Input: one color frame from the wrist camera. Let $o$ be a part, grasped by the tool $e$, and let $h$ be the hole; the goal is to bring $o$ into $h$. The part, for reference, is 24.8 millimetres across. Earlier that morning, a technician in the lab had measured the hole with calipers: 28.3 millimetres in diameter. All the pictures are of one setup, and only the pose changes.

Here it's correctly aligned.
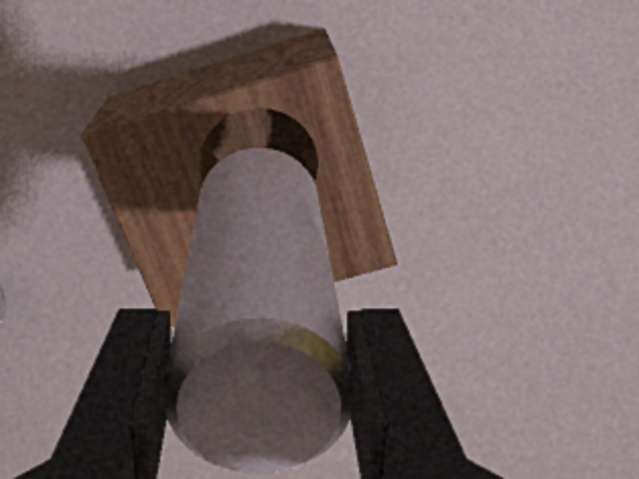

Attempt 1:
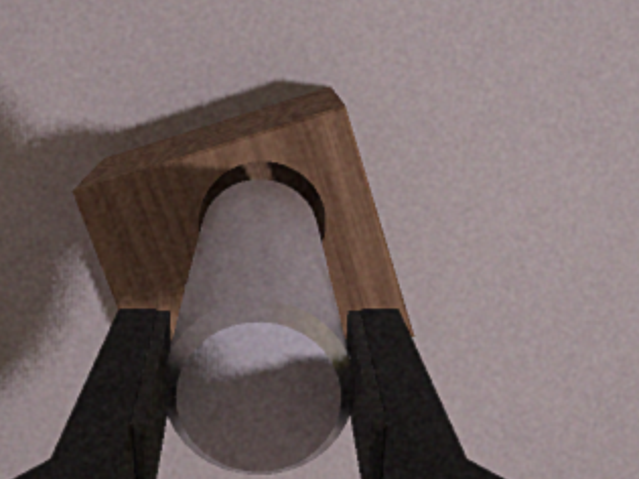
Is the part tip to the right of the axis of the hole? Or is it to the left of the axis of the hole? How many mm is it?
0.6 mm left
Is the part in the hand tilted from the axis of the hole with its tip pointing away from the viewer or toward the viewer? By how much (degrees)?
0 degrees
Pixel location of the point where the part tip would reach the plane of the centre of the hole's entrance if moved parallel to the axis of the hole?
(259, 225)
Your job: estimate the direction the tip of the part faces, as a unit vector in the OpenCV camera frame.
[0.00, -0.20, 0.98]

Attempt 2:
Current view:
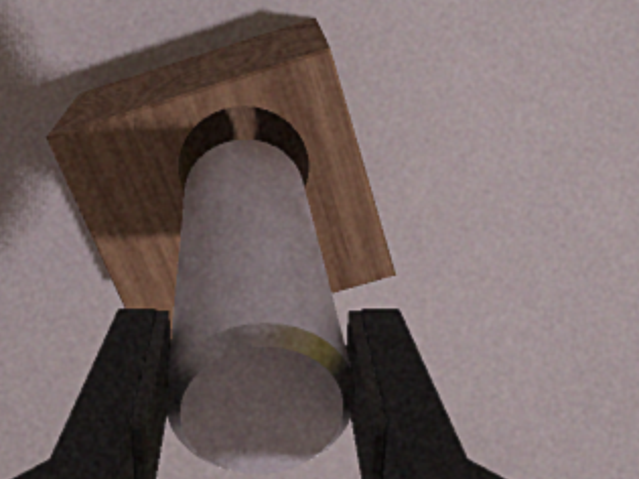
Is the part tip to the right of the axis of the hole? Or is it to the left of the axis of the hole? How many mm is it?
0.1 mm right
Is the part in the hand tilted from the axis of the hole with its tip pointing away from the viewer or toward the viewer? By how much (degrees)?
2 degrees toward
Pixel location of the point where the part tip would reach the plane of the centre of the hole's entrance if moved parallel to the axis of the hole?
(244, 180)
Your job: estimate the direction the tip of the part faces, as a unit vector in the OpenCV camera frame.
[-0.06, -0.38, 0.92]

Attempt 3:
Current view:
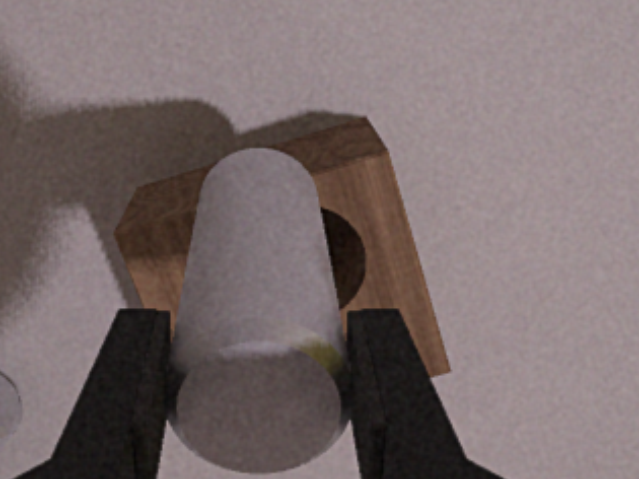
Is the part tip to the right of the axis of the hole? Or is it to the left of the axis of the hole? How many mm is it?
8.4 mm left
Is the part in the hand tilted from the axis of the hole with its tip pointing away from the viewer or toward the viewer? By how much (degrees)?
5 degrees toward
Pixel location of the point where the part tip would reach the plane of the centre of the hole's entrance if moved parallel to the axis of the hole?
(258, 194)
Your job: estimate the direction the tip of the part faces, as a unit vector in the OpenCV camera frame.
[0.00, -0.35, 0.94]

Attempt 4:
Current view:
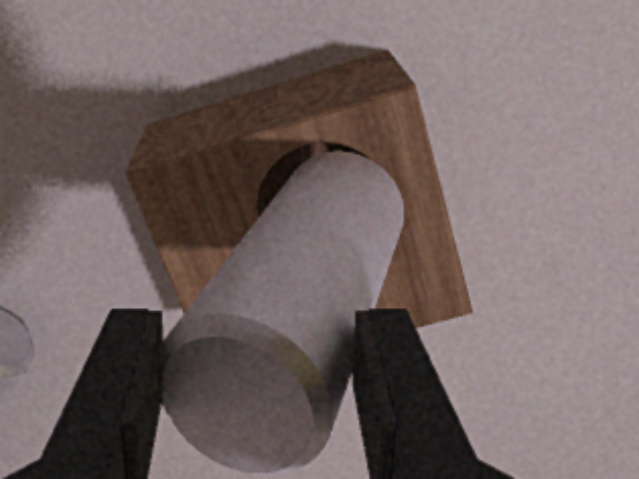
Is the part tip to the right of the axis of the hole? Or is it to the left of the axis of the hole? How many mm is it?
4.5 mm right
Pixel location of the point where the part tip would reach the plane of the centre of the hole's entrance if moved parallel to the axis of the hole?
(343, 197)
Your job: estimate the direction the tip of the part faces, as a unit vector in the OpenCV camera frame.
[0.33, -0.33, 0.88]

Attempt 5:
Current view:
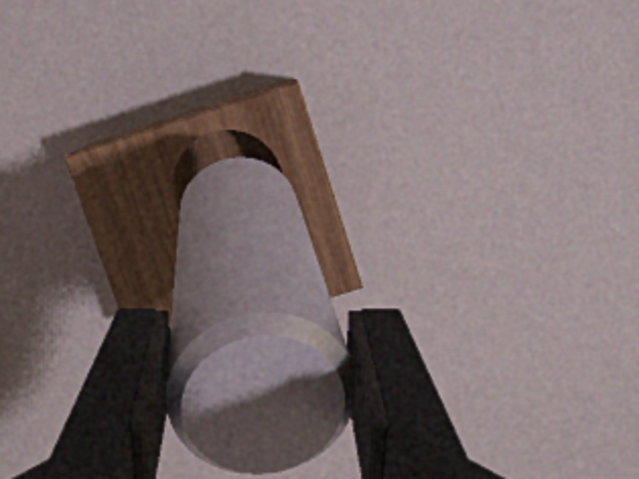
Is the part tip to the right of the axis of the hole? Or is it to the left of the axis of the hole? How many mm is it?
3.6 mm right
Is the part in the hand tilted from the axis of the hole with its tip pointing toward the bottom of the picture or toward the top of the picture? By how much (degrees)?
11 degrees up
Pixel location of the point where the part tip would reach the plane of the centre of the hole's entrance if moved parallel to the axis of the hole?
(242, 183)
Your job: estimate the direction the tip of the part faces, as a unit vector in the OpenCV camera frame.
[-0.08, -0.30, 0.95]
